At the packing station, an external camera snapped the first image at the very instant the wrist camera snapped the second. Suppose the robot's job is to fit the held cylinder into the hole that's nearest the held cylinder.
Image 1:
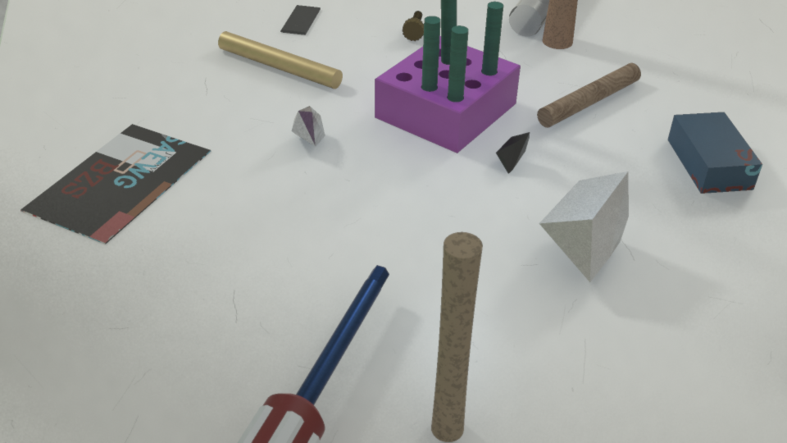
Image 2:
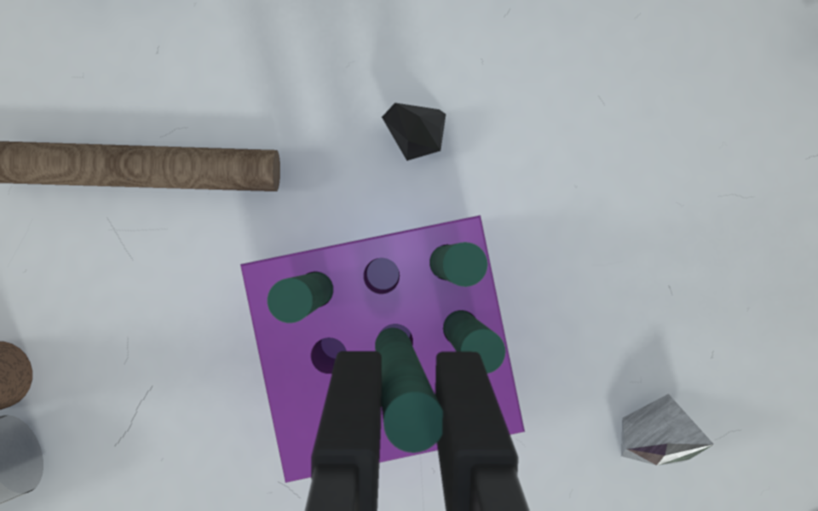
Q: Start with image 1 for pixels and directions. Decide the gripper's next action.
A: Swing the held cylinder's rear end 3 deg right, pivoting on its leading end. Move the held cylinder 0.7 mm left. Then push it straight in.
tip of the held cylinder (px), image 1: (449, 60)
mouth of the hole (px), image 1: (447, 74)
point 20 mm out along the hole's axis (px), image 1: (448, 42)
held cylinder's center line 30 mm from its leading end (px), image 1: (448, 11)
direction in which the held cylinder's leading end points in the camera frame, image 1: [0.04, 0.75, 0.66]
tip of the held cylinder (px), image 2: (392, 345)
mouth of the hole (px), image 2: (395, 341)
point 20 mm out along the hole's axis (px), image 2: (395, 353)
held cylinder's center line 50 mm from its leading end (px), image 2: (406, 395)
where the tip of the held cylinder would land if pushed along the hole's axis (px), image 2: (392, 340)
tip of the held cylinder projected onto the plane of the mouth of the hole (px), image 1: (448, 74)
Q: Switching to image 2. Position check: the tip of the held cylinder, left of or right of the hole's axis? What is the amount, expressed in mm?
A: left, 0.6 mm
